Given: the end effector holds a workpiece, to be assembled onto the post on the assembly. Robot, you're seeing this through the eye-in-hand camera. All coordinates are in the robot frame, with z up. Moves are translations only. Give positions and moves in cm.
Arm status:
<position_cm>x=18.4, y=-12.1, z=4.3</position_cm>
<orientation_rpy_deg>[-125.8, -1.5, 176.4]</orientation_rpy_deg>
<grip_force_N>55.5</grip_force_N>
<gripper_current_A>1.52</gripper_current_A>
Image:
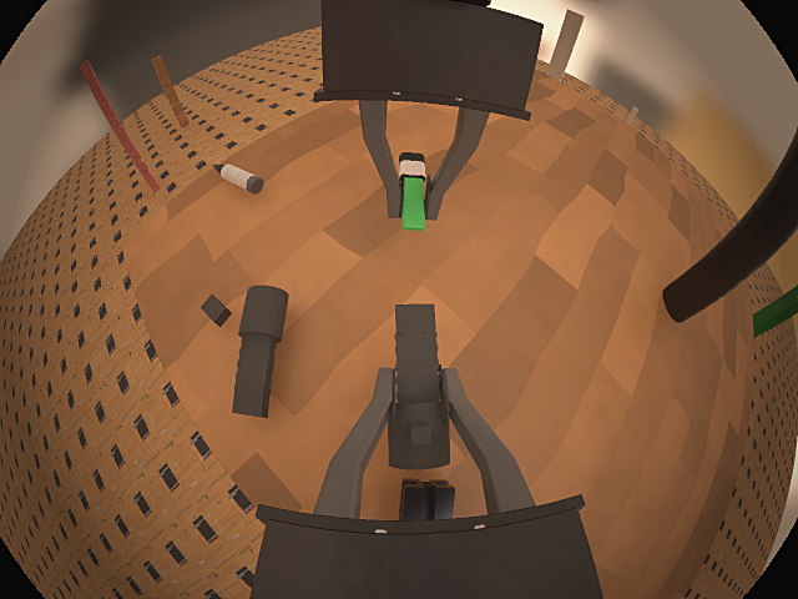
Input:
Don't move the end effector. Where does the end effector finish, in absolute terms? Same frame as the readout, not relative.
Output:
x=18.4, y=-12.1, z=4.3
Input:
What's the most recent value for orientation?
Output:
[-125.8, -1.5, 176.4]
